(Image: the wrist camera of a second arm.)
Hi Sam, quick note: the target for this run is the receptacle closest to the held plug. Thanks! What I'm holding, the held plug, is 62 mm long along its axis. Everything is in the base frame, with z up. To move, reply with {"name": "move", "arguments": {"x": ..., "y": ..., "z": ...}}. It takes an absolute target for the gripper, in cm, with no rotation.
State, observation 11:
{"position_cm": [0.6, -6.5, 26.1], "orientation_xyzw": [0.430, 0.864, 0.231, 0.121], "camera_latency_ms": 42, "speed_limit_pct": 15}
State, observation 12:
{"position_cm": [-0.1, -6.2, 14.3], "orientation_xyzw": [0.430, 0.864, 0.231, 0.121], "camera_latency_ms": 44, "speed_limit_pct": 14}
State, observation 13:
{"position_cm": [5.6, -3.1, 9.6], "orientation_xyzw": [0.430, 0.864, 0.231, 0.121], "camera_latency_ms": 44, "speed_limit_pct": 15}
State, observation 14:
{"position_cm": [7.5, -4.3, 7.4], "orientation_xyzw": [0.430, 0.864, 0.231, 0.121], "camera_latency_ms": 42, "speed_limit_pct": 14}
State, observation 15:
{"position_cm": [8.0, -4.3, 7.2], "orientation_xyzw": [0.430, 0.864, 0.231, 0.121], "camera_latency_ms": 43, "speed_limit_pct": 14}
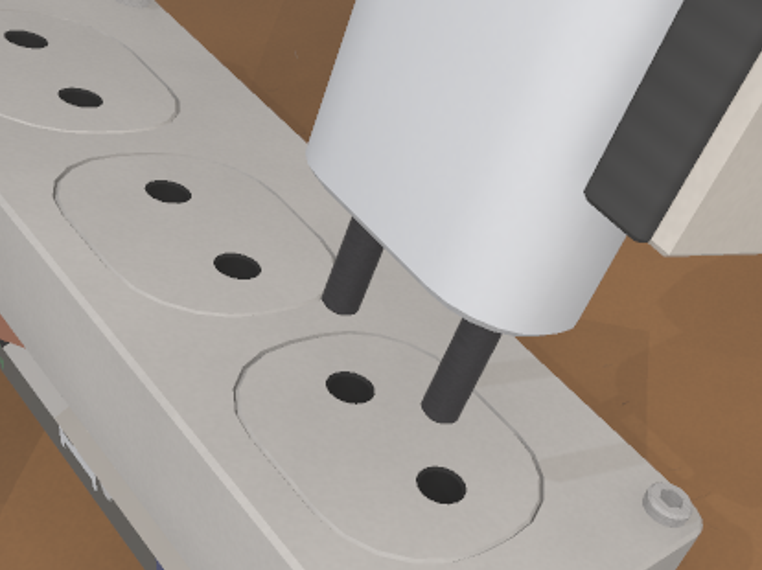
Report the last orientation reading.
[0.430, 0.864, 0.231, 0.121]

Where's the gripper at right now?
[8.0, -4.3, 7.2]

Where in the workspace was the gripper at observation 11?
[0.6, -6.5, 26.1]
